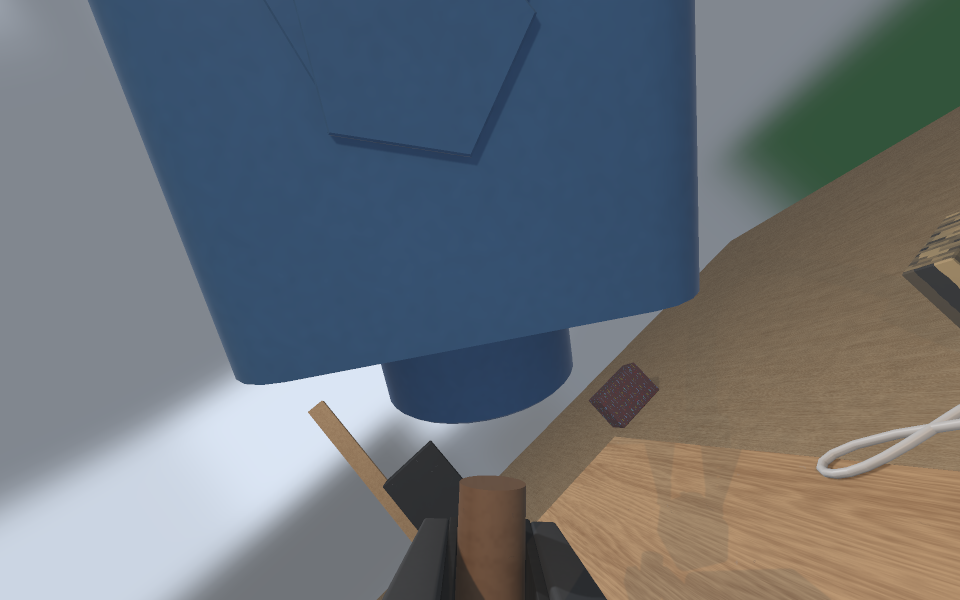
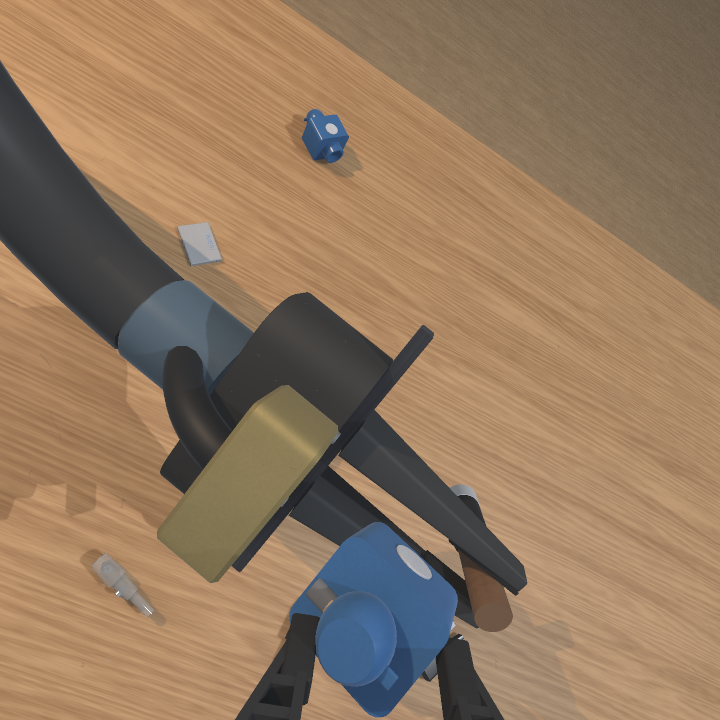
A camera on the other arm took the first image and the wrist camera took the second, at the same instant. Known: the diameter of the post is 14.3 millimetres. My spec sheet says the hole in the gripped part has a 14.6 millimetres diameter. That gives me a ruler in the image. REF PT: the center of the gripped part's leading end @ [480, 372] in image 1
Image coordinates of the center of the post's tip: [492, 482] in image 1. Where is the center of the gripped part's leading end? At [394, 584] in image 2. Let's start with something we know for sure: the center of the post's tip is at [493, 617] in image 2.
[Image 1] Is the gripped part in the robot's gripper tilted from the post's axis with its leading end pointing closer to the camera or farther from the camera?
farther

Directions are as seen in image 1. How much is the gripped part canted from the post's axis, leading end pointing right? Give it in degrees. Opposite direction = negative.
11

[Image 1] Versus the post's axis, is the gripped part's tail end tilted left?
yes

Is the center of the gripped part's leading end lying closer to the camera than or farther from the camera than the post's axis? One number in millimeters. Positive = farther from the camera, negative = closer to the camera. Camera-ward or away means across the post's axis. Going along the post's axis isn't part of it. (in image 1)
-51.5

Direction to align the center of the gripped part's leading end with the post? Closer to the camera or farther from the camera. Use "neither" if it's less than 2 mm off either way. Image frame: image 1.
farther

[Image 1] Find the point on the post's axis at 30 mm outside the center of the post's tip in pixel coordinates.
[496, 343]

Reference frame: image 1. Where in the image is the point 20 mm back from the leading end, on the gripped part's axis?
[440, 164]

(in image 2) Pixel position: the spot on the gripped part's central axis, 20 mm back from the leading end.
[379, 605]

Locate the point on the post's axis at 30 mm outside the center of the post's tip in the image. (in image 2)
[516, 696]

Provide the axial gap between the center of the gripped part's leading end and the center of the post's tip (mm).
21.2

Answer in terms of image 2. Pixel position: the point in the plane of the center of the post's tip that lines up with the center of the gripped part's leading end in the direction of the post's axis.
[392, 538]

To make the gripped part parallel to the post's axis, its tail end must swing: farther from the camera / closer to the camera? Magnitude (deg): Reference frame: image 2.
30° farther

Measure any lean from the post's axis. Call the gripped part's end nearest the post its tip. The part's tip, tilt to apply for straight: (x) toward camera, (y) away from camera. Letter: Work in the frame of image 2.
x

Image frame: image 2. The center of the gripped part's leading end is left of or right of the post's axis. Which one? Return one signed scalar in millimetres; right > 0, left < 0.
-31.2

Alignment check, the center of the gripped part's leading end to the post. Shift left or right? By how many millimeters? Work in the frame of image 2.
31.2 mm right
